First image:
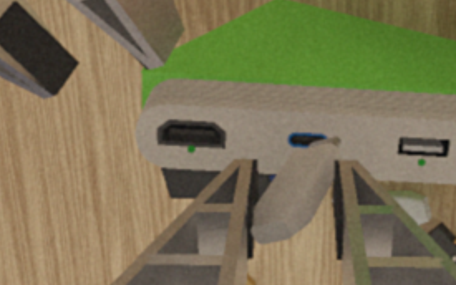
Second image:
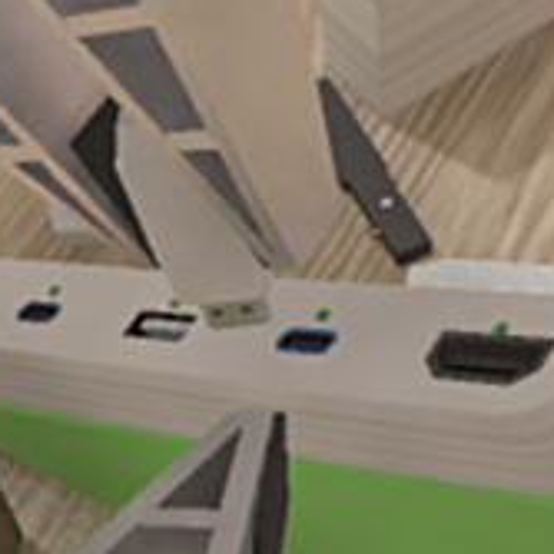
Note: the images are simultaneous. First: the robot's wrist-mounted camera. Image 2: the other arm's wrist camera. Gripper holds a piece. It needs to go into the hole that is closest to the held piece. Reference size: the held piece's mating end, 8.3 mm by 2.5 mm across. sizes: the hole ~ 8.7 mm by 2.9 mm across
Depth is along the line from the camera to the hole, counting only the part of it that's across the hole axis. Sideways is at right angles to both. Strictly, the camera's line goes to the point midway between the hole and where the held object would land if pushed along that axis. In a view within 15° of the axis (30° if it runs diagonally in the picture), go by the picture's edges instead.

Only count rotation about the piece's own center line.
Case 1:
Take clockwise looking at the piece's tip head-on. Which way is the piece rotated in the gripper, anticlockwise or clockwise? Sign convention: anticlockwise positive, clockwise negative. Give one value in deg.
-26
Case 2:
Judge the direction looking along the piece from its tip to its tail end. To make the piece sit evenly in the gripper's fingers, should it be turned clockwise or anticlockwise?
Anticlockwise
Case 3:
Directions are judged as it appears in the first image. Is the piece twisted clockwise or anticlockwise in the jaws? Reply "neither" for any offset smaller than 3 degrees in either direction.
Anticlockwise
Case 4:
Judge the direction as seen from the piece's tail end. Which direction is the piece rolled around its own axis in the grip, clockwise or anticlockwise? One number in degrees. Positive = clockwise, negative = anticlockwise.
-26
